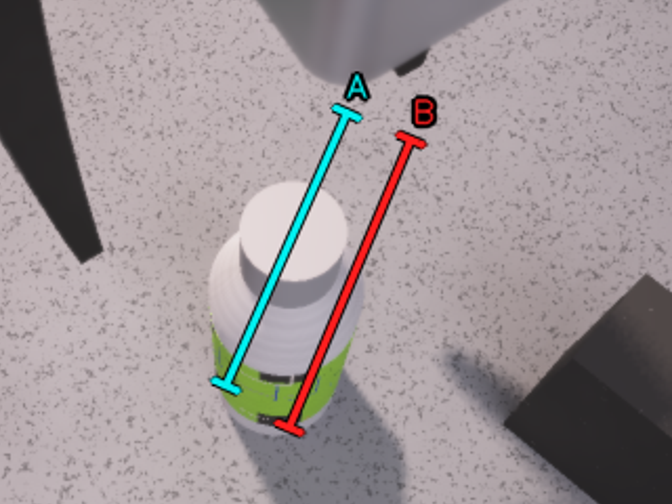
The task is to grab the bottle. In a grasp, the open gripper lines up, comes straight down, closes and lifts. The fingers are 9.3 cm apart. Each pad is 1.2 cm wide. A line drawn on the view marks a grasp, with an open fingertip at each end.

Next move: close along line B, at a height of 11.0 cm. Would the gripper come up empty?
Yes.
